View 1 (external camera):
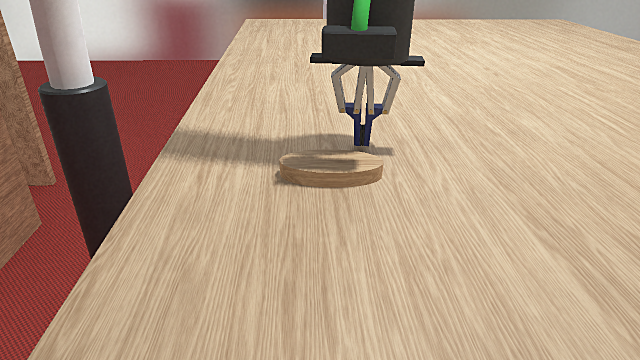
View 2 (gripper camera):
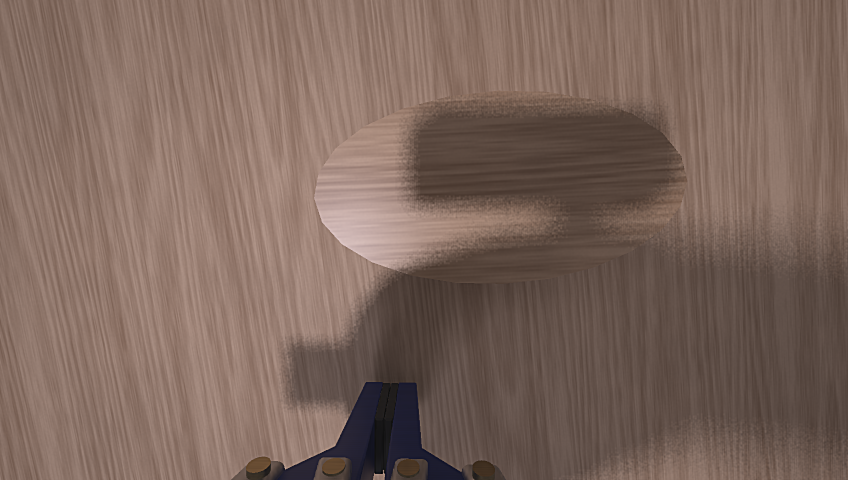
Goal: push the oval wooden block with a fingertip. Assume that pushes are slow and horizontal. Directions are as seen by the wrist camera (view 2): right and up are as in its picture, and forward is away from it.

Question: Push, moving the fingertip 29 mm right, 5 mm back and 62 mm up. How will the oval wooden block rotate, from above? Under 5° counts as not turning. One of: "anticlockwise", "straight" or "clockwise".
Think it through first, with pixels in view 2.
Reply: The push goes from (390, 406) to (483, 211).
In view 2, it goes mostly up.
The center of mass is at (494, 191).
The push's line passes through the center of mass.
Pushing up, through the center of mass, slides it with almost no turn.
Answer: straight
